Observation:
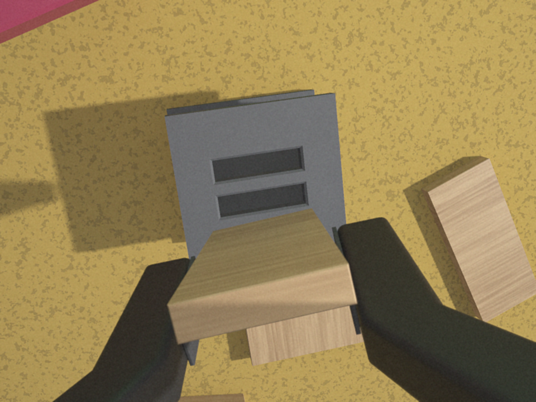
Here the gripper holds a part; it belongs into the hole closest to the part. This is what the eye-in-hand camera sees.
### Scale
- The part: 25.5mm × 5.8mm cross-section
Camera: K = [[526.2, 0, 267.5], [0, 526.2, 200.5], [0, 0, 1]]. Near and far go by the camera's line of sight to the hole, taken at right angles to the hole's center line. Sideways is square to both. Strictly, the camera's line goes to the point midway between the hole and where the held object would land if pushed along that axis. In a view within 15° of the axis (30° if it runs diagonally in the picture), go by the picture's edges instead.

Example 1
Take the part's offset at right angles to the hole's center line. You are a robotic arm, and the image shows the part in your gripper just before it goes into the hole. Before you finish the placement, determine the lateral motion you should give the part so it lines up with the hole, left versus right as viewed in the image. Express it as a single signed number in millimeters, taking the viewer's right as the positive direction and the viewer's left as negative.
+4 mm
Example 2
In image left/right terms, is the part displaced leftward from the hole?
Yes
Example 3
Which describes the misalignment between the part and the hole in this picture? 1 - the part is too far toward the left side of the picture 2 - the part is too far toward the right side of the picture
1
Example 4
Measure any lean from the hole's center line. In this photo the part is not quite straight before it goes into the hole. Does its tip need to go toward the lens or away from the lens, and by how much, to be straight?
Toward the lens, 11°
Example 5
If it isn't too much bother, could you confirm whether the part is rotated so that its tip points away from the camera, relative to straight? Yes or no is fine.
Yes
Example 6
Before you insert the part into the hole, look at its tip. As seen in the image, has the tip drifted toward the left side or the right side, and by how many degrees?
The right side, 4 degrees
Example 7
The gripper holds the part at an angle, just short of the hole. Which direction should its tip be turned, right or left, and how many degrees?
Left, 4 degrees
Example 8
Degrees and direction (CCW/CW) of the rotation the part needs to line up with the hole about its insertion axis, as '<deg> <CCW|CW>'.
6 CW
